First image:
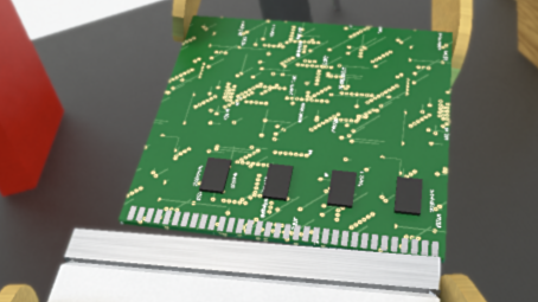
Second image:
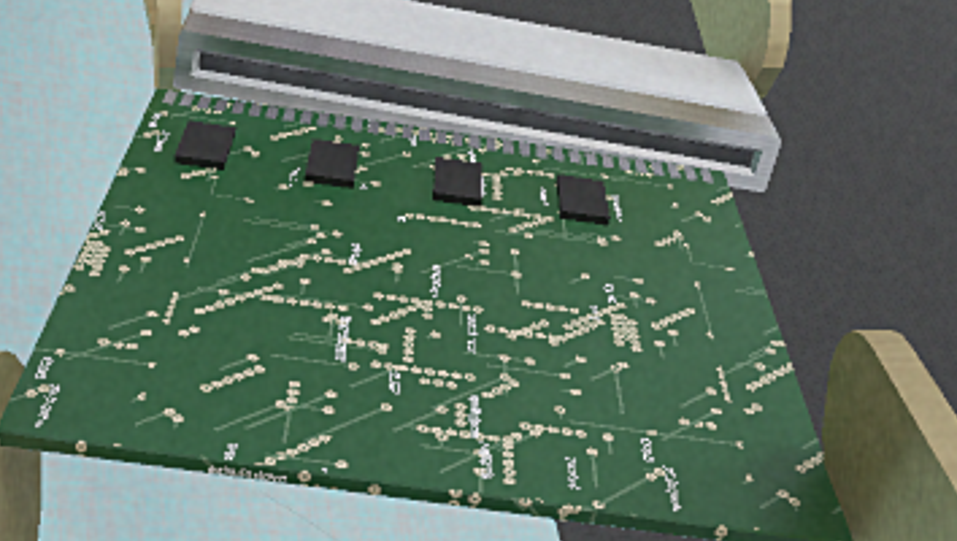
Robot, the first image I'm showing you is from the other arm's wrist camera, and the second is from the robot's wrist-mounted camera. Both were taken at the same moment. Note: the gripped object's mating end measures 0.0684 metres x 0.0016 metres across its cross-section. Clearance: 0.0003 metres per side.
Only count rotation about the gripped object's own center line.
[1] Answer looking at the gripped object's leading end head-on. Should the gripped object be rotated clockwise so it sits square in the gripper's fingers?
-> yes
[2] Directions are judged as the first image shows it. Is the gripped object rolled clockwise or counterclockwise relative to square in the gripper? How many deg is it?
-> 10° counterclockwise
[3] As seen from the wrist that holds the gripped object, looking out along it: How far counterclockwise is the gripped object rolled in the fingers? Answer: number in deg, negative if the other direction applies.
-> -10
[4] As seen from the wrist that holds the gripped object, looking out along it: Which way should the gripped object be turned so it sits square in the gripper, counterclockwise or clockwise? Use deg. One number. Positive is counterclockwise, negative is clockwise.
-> 10
